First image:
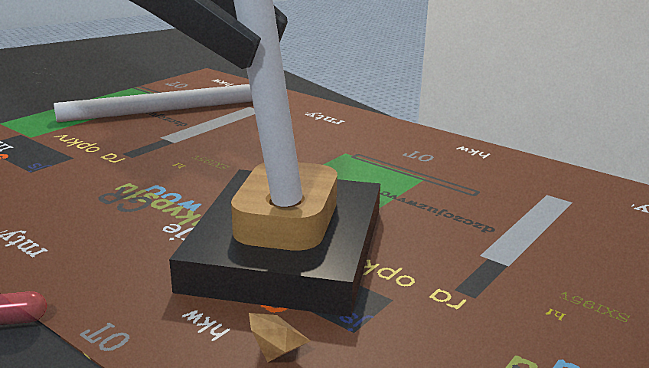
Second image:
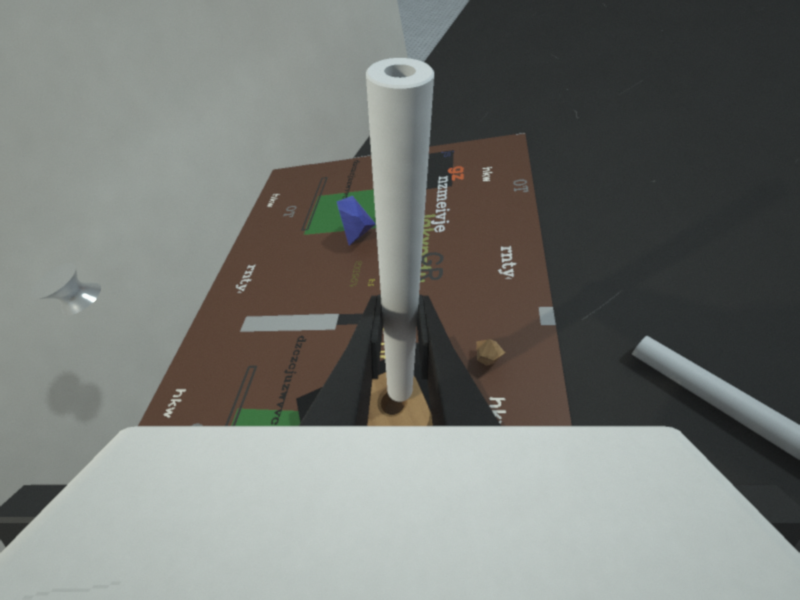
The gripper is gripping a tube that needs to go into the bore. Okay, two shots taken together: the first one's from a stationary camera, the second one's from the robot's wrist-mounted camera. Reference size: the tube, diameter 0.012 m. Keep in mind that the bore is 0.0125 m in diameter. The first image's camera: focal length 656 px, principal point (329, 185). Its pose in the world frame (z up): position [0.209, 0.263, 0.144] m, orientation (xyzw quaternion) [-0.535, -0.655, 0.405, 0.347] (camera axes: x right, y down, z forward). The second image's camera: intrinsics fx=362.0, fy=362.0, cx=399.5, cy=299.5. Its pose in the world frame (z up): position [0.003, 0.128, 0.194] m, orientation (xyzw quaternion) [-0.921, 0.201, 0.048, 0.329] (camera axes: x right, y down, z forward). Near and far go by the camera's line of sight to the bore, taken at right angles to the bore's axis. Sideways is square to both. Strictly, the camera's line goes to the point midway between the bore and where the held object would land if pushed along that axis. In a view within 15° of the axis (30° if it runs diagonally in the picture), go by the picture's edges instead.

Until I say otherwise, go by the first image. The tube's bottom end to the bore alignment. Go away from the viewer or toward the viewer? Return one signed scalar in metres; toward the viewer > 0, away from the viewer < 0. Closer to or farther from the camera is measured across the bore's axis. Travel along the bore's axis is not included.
-0.006
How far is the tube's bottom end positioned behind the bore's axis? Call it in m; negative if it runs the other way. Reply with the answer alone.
-0.006
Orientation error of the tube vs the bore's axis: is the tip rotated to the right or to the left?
Right
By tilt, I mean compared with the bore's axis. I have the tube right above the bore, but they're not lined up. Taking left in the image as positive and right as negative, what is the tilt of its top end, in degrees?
7°
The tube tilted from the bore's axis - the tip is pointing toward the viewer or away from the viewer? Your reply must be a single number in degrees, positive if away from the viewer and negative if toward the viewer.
+10
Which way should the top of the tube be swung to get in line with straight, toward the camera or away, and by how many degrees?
Away from the camera, 10°
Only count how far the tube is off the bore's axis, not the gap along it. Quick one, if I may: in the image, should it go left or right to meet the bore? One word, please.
left
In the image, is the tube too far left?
No
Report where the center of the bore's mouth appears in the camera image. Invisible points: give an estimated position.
(285, 198)
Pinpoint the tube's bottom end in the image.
(286, 196)
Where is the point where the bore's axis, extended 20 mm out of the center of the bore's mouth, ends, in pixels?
(284, 151)
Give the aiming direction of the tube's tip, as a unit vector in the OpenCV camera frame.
[0.10, 0.80, 0.59]
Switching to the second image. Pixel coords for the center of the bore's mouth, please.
(392, 401)
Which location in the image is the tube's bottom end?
(399, 389)
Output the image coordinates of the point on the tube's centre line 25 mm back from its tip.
(399, 366)
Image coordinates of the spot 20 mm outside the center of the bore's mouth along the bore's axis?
(381, 384)
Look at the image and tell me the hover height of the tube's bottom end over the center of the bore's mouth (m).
0.004
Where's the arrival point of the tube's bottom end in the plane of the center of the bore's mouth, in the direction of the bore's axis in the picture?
(401, 392)
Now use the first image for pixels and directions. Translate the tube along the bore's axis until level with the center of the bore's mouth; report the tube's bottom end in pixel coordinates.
(287, 205)
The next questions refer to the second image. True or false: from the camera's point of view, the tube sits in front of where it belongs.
False
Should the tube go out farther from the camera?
No
